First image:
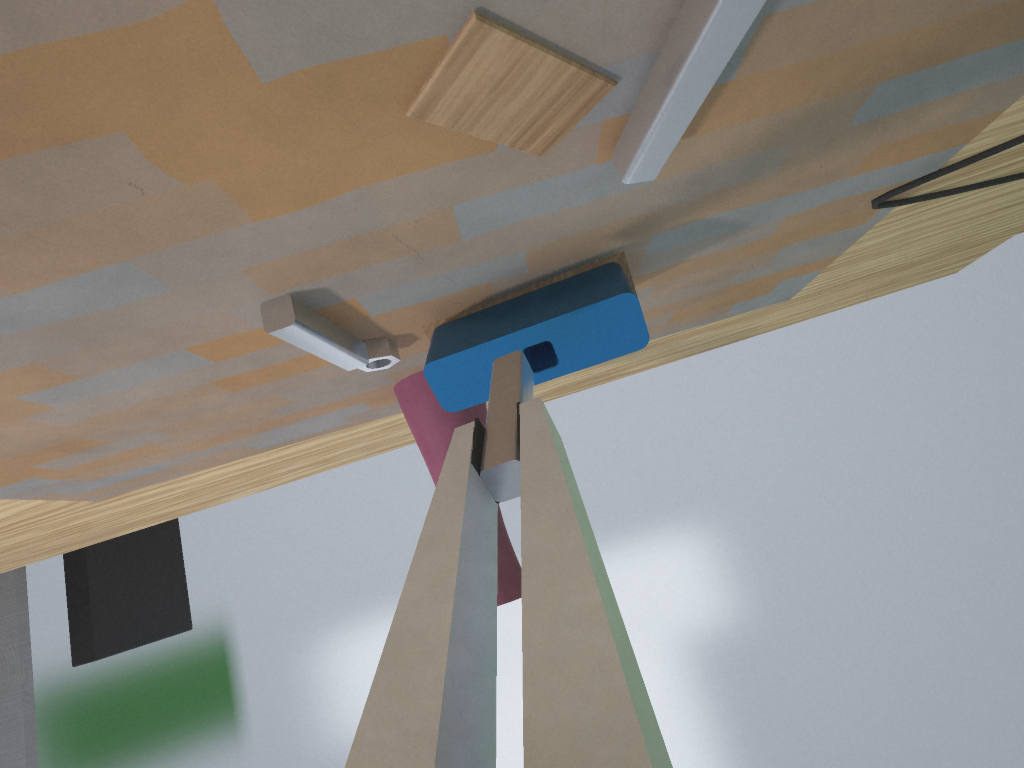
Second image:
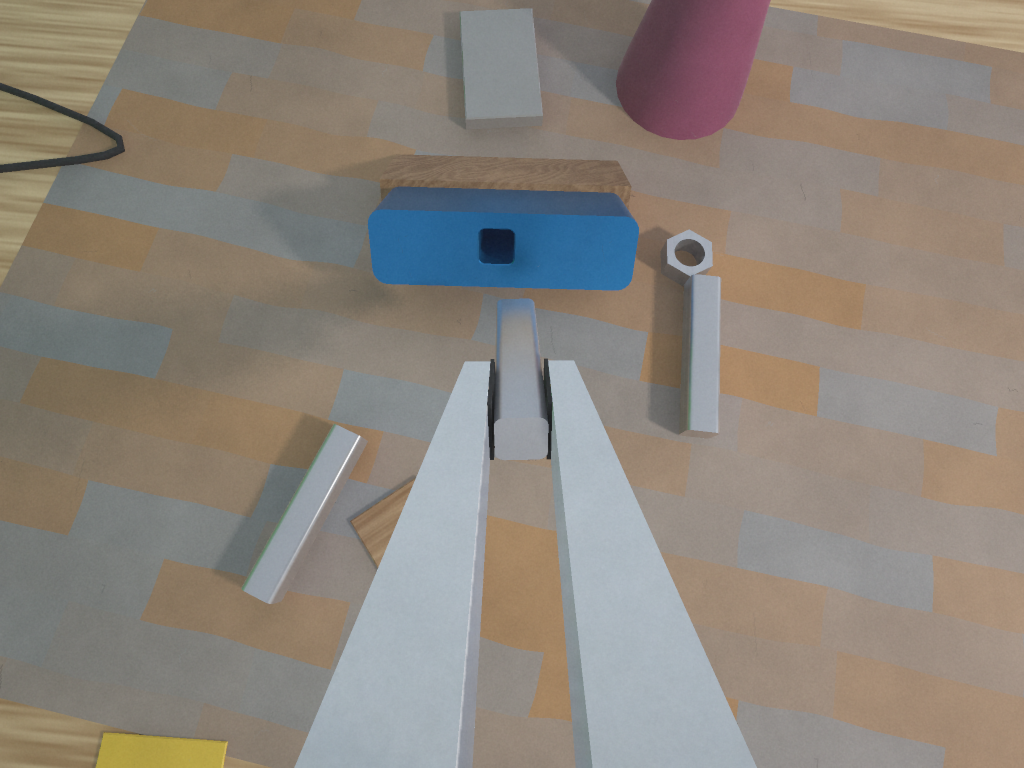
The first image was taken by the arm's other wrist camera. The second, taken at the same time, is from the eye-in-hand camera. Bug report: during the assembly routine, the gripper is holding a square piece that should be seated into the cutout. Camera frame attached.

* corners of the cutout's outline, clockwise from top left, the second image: (478, 228), (514, 230), (513, 264), (478, 263)
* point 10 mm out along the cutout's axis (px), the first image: (542, 368)
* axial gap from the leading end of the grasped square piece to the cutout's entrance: 28.3 mm
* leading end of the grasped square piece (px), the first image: (513, 368)
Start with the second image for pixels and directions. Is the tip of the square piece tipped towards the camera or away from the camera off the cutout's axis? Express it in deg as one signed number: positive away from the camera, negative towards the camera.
-2
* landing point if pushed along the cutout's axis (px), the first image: (512, 335)
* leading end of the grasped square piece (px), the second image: (515, 316)
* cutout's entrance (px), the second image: (496, 247)
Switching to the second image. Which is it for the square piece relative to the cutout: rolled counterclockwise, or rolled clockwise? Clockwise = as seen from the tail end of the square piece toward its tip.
counterclockwise
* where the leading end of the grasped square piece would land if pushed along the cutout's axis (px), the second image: (515, 285)
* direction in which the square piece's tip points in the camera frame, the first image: [0.03, -0.50, 0.86]
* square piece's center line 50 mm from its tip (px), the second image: (519, 400)
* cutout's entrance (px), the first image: (540, 357)
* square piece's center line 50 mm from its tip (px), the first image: (509, 447)
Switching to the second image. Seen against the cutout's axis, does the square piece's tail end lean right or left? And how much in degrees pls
right, 1°
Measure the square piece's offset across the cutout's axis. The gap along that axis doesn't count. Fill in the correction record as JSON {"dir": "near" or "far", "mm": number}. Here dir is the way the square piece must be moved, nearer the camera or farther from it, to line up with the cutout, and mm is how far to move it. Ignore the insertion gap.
{"dir": "near", "mm": 14.5}
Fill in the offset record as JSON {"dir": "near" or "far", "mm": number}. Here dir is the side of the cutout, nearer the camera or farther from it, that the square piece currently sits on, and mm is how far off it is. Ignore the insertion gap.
{"dir": "far", "mm": 14.5}
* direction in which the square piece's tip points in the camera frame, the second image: [-0.01, -0.55, 0.84]
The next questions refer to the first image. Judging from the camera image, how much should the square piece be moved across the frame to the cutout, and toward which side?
11.6 mm toward the right
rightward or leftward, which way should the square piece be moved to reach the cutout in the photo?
rightward
